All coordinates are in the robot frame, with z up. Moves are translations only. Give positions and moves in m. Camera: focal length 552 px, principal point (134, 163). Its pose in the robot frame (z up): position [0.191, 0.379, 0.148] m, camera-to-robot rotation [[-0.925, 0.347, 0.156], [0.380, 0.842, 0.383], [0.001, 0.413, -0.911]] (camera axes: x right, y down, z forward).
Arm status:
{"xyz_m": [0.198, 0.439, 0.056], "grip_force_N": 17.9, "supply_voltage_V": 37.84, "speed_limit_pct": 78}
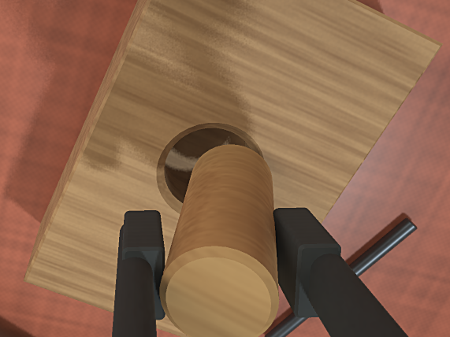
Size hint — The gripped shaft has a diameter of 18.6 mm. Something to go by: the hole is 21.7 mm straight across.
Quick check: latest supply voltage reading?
37.84 V

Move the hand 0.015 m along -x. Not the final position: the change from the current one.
[-0.015, 0.000, 0.000]
